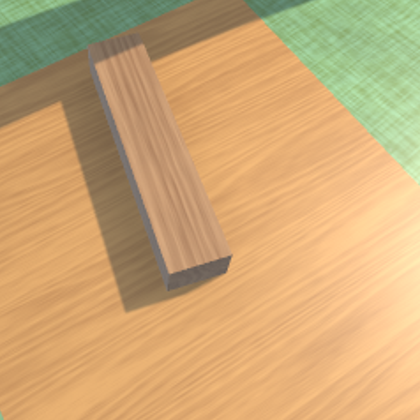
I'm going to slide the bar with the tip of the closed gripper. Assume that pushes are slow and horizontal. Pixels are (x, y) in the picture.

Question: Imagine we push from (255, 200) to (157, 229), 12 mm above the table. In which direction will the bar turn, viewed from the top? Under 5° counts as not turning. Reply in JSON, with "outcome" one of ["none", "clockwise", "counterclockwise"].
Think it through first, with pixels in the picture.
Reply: In the picture, it goes mostly left.
The center of mass is at (151, 150).
The push's line passes below the center of mass.
Pushing left, below the center of mass, turns it clockwise.
Answer: {"outcome": "clockwise"}
